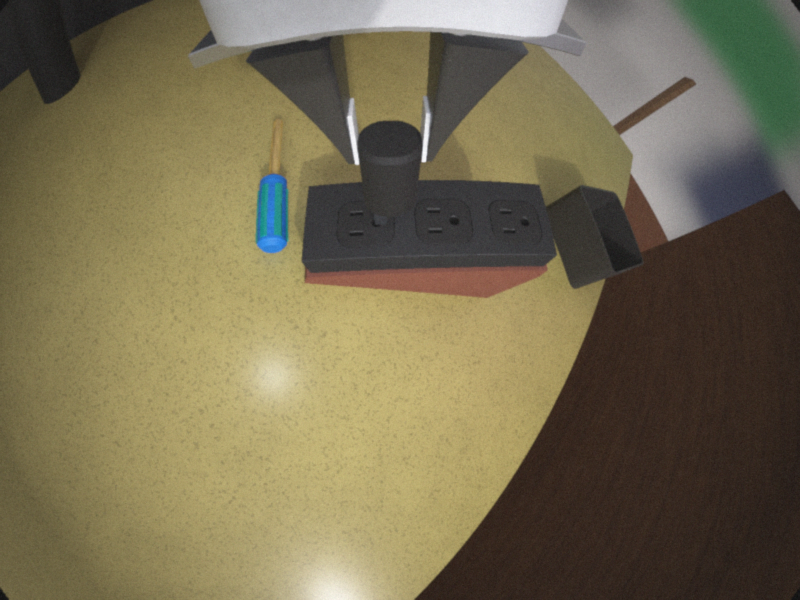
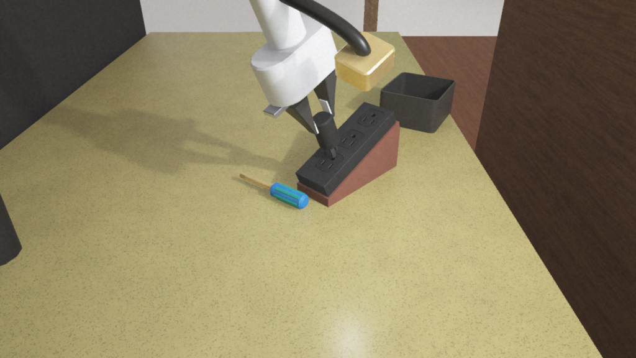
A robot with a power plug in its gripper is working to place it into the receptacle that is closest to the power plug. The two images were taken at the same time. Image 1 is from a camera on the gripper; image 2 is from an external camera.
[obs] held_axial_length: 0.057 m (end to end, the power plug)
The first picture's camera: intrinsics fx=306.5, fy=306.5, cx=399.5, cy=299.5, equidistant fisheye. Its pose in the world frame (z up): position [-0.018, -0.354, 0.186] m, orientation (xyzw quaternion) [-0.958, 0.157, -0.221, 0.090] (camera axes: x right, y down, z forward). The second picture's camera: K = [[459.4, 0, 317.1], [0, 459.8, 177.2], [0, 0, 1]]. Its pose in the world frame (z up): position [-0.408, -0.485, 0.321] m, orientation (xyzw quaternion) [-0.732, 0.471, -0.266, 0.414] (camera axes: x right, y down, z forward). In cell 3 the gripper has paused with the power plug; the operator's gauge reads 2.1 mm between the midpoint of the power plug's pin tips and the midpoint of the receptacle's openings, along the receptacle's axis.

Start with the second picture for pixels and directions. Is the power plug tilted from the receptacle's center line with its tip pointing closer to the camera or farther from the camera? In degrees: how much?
Closer, 2°

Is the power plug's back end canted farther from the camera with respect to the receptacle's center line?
Yes

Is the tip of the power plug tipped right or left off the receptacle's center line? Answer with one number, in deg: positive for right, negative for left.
0

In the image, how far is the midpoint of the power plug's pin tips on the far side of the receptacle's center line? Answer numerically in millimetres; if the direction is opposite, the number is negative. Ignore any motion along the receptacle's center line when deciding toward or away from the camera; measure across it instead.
11.2

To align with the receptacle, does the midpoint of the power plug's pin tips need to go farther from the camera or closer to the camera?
Closer
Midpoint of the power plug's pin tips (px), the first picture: (390, 213)
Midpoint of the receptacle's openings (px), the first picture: (365, 222)
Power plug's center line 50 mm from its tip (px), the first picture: (390, 149)
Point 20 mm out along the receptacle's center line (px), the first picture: (361, 203)
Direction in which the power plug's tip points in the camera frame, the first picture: [-0.03, 0.28, 0.96]
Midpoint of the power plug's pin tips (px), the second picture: (333, 152)
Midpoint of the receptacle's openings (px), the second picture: (329, 161)
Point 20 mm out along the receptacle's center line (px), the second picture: (325, 150)
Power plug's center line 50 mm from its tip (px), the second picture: (322, 122)
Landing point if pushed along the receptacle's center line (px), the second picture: (333, 153)
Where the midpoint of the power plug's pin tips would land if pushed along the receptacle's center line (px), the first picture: (390, 215)
